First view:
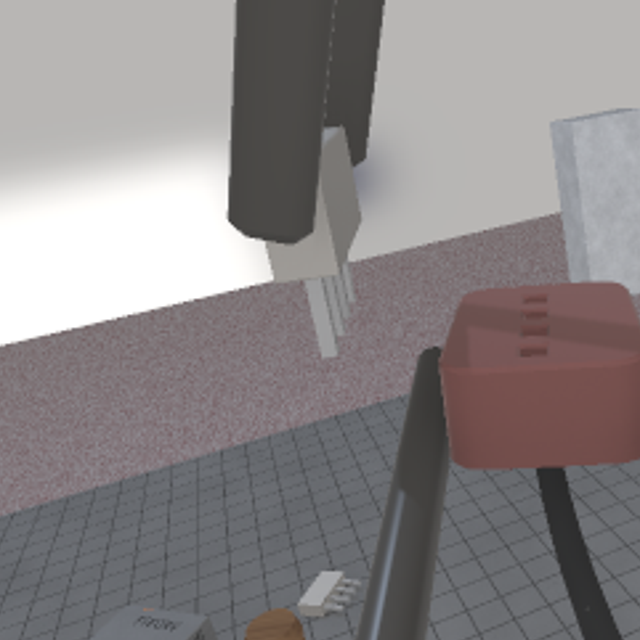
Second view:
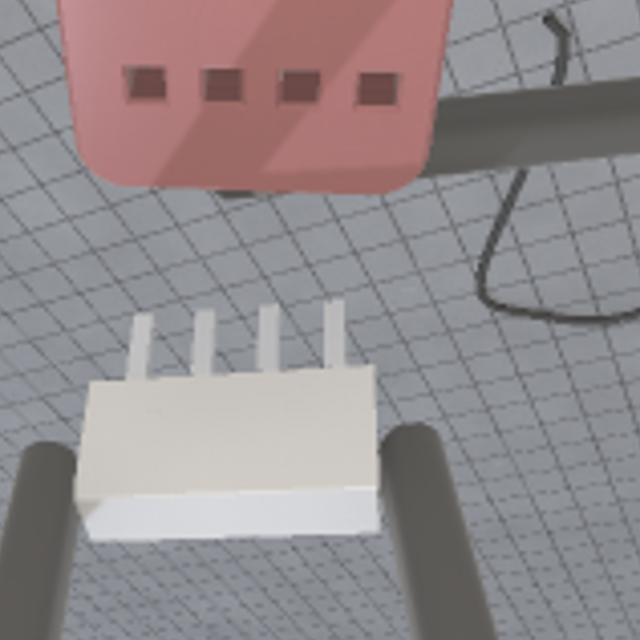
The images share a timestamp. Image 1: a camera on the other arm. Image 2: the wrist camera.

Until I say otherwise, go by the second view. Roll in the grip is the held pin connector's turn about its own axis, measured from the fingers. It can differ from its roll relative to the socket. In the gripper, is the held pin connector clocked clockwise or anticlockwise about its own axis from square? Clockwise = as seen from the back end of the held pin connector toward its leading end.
anticlockwise

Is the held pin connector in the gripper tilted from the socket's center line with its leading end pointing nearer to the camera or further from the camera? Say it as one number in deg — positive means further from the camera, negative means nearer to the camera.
-1

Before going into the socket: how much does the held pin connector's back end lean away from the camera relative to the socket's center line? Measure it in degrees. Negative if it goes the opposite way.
1

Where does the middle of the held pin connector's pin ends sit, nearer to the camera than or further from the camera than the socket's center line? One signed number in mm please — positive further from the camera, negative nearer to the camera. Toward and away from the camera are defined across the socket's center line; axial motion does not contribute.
32

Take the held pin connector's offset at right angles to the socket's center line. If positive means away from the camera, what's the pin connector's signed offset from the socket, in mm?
+32 mm

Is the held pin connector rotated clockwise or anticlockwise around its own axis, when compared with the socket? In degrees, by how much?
anticlockwise, 8°

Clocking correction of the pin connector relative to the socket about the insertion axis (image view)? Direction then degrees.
CW 8 deg
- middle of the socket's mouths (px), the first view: [534, 321]
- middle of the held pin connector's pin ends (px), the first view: [340, 325]
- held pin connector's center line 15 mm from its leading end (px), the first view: [322, 238]
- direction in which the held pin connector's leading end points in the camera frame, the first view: [0.12, 0.92, 0.37]
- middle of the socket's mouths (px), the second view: [261, 89]
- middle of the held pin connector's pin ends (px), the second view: [238, 313]
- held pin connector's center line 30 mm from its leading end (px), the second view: [227, 514]
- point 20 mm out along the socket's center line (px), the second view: [247, 216]
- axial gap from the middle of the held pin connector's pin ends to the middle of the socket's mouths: 1 mm
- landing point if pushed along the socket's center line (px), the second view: [238, 309]
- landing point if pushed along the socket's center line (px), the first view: [341, 329]
